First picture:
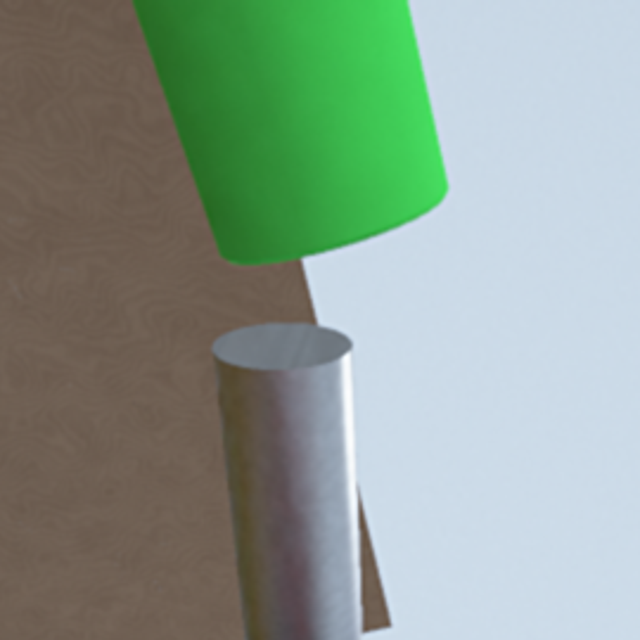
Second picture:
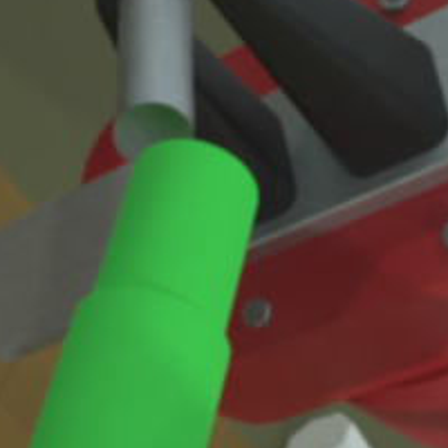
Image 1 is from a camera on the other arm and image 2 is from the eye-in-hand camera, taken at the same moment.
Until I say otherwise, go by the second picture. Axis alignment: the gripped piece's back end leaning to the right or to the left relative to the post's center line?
left
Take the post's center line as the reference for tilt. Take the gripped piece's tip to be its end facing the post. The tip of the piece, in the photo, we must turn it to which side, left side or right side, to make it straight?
left
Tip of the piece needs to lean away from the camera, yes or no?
Yes
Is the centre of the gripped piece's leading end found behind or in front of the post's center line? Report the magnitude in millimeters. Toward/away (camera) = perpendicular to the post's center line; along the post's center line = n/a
0.1 mm behind
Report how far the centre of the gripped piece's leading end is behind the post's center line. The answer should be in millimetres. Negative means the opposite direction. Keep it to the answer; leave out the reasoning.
+0.1
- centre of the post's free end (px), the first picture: (282, 345)
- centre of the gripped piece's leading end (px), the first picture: (335, 225)
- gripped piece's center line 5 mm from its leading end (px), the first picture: (305, 118)
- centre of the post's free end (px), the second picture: (153, 136)
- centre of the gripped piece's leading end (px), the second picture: (195, 186)
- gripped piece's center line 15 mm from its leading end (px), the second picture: (158, 312)
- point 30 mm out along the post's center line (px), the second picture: (149, 375)
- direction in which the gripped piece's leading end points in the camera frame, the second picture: [0.21, -0.88, 0.43]
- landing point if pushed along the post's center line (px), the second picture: (195, 138)
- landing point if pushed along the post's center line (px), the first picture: (340, 359)
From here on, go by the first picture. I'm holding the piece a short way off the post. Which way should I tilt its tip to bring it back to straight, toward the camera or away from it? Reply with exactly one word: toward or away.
away
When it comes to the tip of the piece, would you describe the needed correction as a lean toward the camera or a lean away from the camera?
Away
